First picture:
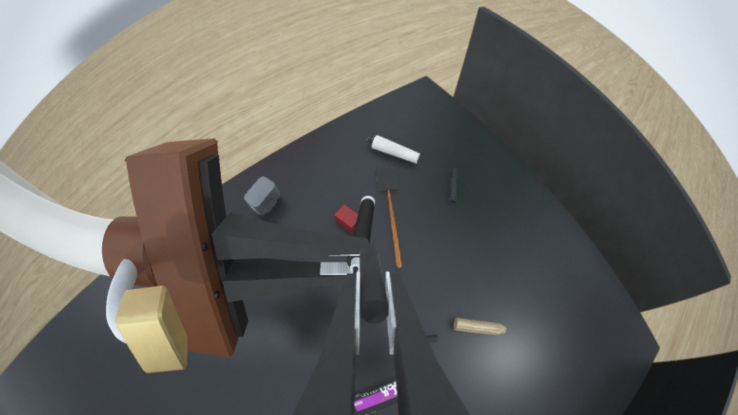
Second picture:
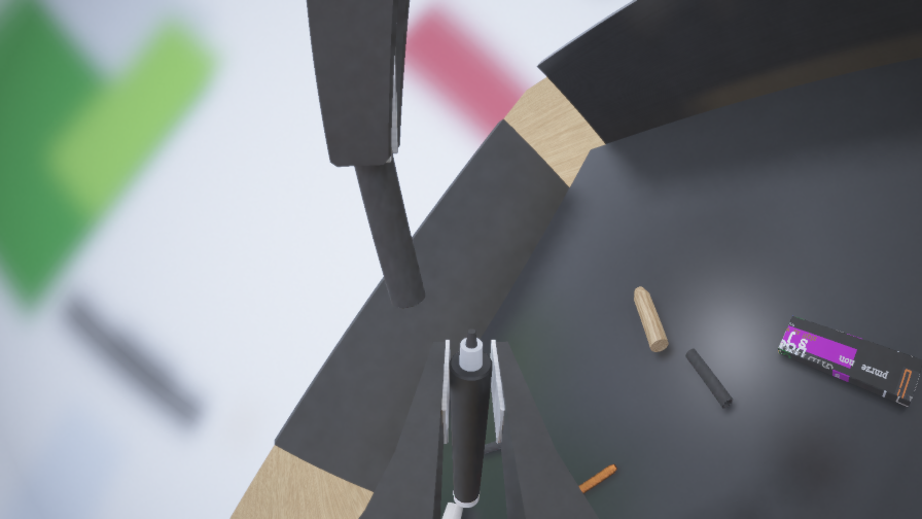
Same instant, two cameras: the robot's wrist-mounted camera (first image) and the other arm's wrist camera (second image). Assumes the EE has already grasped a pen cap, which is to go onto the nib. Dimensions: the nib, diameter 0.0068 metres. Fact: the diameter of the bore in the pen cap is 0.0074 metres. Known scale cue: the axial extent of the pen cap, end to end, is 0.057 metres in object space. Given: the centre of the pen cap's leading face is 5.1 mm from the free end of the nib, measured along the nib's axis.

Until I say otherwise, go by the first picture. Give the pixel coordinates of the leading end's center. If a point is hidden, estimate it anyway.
[368, 252]
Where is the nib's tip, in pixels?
[354, 273]
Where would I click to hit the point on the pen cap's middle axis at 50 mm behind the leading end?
[373, 301]
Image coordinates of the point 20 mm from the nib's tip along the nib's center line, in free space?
[350, 295]
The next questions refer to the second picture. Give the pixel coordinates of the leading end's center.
[408, 298]
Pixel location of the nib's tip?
[471, 331]
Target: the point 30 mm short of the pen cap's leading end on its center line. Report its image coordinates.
[381, 195]
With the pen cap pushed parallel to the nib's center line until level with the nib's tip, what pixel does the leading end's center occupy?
[410, 312]
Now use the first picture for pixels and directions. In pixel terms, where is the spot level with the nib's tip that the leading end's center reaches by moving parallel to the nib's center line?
[369, 247]
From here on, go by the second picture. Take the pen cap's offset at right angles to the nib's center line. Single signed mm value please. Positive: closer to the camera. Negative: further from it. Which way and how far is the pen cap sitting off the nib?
-8.9
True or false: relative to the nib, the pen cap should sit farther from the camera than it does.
False
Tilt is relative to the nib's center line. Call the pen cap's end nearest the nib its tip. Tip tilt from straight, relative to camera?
6° toward the camera.
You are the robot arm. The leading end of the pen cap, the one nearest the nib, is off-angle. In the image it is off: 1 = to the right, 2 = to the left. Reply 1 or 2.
1
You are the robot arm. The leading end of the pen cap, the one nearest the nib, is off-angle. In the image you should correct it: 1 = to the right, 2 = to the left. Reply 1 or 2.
2
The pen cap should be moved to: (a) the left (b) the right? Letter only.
b
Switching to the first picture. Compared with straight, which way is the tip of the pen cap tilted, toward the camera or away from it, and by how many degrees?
Away from the camera, 10°
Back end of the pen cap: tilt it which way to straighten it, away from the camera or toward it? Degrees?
Away from the camera, 10°
